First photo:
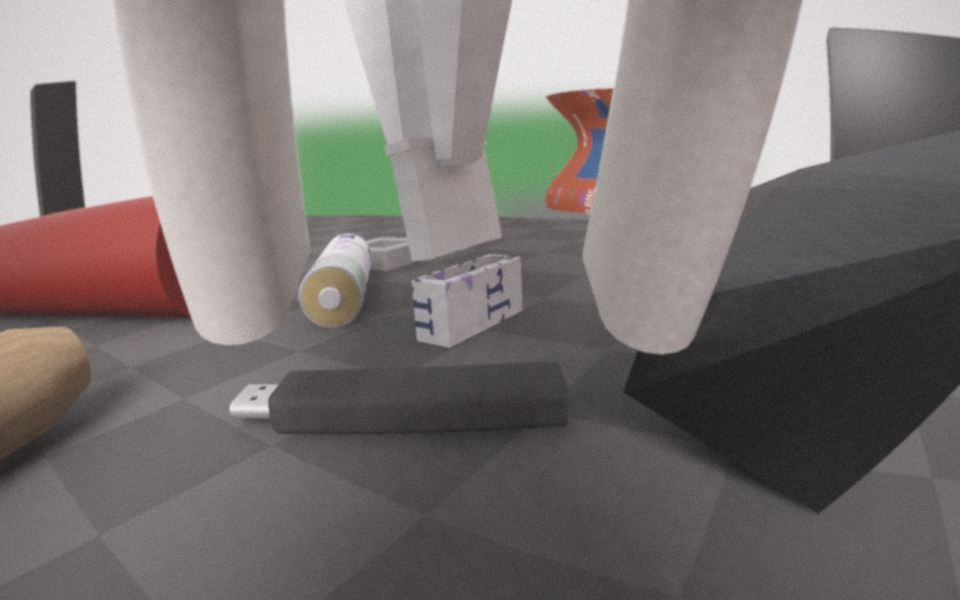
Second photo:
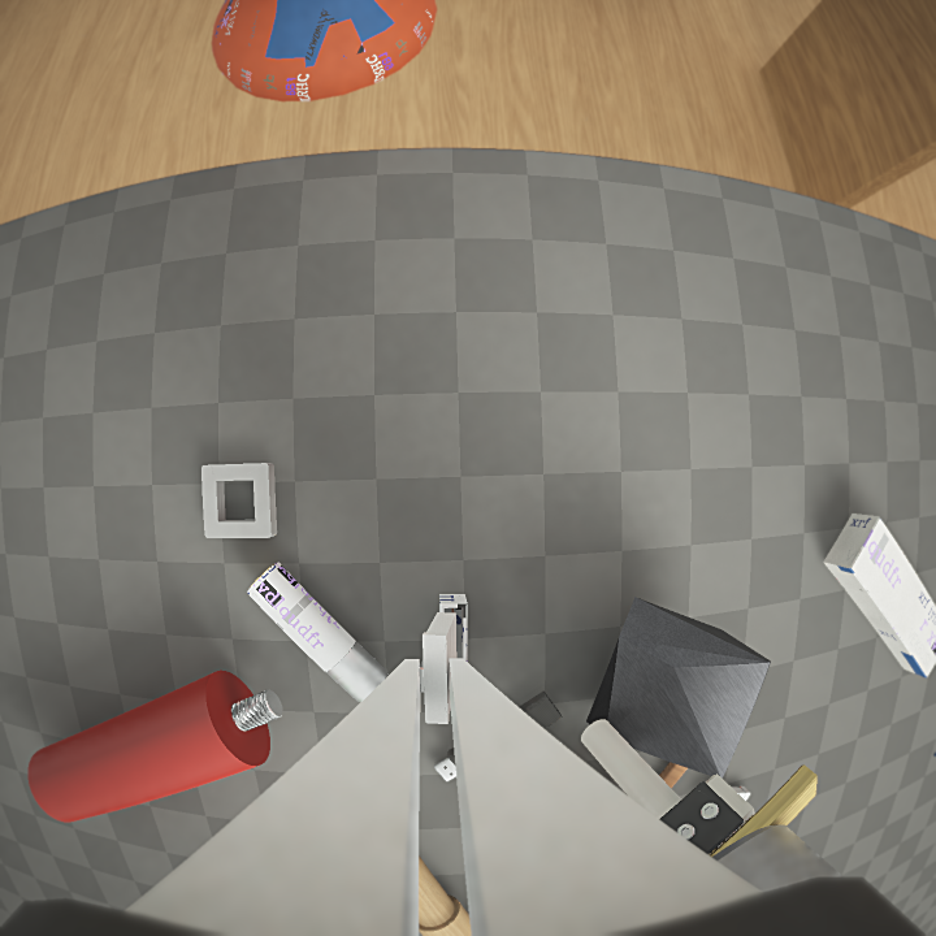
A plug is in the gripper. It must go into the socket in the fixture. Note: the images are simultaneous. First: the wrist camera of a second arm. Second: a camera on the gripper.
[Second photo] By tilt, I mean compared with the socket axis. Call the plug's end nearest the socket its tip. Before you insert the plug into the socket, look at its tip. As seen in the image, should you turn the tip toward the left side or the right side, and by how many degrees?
The left side, 10 degrees
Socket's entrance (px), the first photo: (470, 266)
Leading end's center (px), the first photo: (460, 249)
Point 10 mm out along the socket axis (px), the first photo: (467, 218)
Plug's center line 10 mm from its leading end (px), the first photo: (450, 201)
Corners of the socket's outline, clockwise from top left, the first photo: (420, 278), (491, 255), (512, 256), (444, 280)
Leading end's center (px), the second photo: (447, 650)
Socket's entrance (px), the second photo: (453, 645)
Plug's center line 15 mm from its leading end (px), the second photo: (440, 669)
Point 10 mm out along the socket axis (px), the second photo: (455, 657)
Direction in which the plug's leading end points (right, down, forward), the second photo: [0.10, -0.02, 0.99]
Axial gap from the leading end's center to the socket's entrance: 3.5 mm
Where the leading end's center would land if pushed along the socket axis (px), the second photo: (447, 646)
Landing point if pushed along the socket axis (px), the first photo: (461, 266)
